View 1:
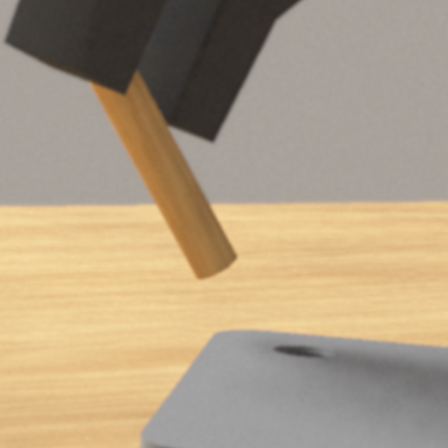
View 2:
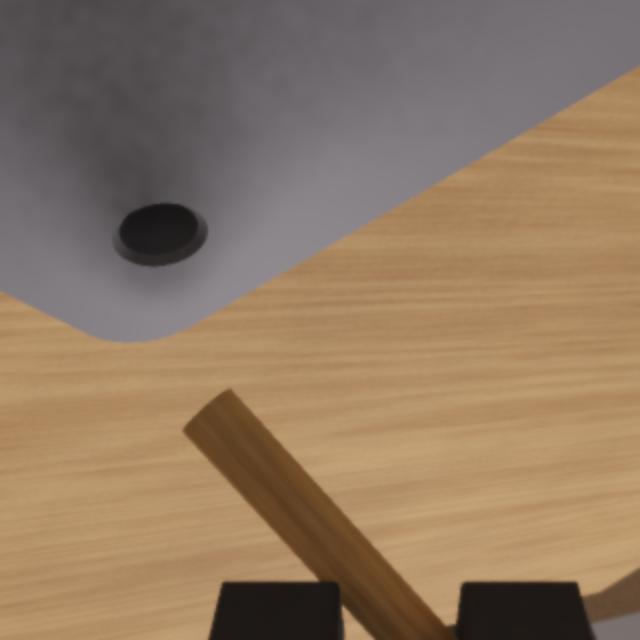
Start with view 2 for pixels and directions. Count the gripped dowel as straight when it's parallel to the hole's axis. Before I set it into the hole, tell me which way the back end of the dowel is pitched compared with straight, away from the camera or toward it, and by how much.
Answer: Away from the camera by 19°
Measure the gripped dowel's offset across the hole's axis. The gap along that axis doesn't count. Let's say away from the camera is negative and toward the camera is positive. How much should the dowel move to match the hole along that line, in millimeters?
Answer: +13.0 mm
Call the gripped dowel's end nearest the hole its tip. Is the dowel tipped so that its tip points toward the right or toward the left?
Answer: Its tip points toward the left.
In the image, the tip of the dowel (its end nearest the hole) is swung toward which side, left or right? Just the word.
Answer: left
